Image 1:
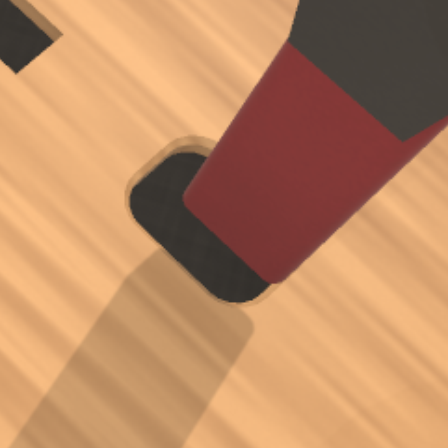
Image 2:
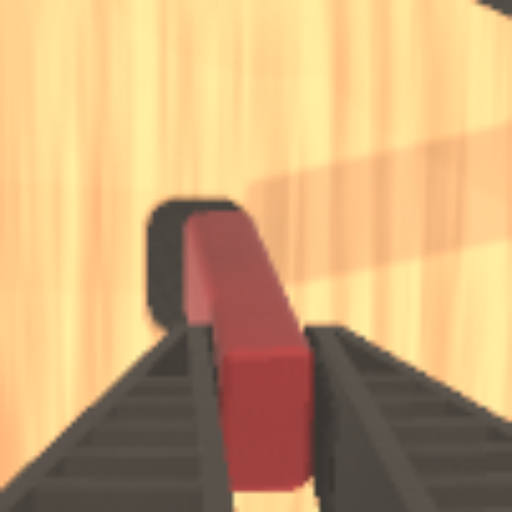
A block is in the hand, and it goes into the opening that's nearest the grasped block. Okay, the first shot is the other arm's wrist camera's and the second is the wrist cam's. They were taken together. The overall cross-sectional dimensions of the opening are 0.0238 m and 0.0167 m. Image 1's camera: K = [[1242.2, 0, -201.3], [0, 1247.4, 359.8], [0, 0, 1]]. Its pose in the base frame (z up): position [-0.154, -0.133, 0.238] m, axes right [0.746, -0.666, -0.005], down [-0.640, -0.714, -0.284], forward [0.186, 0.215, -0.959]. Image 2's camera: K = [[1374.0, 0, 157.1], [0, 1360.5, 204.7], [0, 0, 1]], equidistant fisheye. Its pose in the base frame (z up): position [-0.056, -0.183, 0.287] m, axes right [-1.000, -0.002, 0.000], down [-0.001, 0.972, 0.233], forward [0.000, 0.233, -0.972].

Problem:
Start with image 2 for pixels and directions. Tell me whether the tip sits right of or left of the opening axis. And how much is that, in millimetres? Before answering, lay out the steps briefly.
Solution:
Tip at (219, 265), opening at (198, 270)
Gap along the axis ≈ 10.9 mm
Pushed straight in, it lands at (216, 246)
Its miss has a component of 20.0 px right
Scale that way ≈ 6.15 px/mm
Offset = 20.0 / 6.15 = 3.3 mm
So: 3.3 mm right
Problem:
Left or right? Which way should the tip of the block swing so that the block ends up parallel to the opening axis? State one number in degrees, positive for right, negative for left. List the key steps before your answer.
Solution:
Tip at (219, 265)
50 mm back along its center line: (254, 379)
If it were straight, that would be at (236, 378)
The difference has a component of 17.3 px right
At about 8.34 px/mm, that's 17.3 / 8.34 = 2.1 mm
Its tail end leans asin(2.1 / 50) = 2° that way, so its tip points left
So: 2
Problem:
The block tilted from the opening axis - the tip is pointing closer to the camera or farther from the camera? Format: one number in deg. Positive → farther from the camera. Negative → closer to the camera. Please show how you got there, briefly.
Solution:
If it were straight, the block would be seen about 16° from end-on
It's seen about 17° from end-on
Its tail end leans 17 - 16 = 1° farther from the camera, so its tip points closer to the camera
So: -1
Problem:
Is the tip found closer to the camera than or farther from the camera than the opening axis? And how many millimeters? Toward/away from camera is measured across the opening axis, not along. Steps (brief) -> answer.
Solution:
Image 2: tip at (219, 265), opening at (198, 270)
Image 1: tip at (249, 220), opening at (216, 219)
Let g be the gap along the axis, d the offset away from image 2's camera, and s the offset to the right in image 2
s ≈ 3.3 mm
In image 2 it looks -0.5 mm out along the axis: 0.28 g + 0.96 d - 0.02 s = -0.5
In image 1 it looks 2.4 mm out along the axis: 0.48 g + 0.01 d - 0.88 s = 2.4
Solving: g = 11.1 mm, d = -3.7 mm
So: 3.7 mm closer
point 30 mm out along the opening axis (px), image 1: (295, 121)
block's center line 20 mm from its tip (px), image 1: (302, 159)
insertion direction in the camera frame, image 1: [0.00, 0.28, 0.96]
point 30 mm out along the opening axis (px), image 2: (205, 328)
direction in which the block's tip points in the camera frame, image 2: [-0.04, -0.24, 0.97]
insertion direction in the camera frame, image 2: [0.00, -0.23, 0.97]
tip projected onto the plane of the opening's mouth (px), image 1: (223, 250)
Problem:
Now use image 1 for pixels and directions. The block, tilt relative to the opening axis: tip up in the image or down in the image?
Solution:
up
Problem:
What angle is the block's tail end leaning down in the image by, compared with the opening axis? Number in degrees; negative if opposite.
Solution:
2
